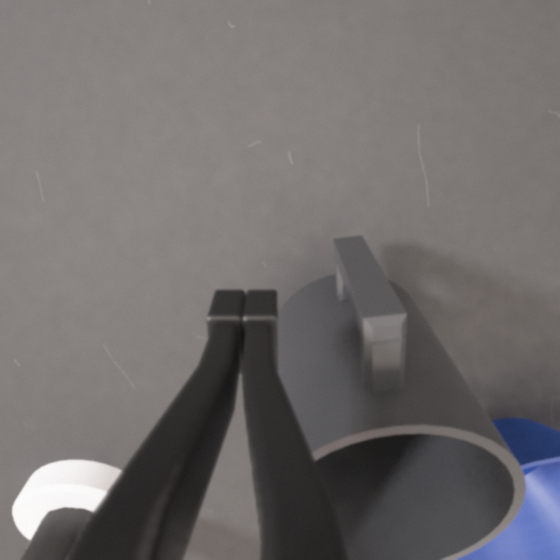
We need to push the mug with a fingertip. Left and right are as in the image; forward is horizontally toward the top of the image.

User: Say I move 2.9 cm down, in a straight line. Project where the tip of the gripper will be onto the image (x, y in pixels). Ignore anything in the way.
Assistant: [253, 270]

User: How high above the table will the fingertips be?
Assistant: 4.5 cm

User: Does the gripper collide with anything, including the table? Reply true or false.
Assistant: false
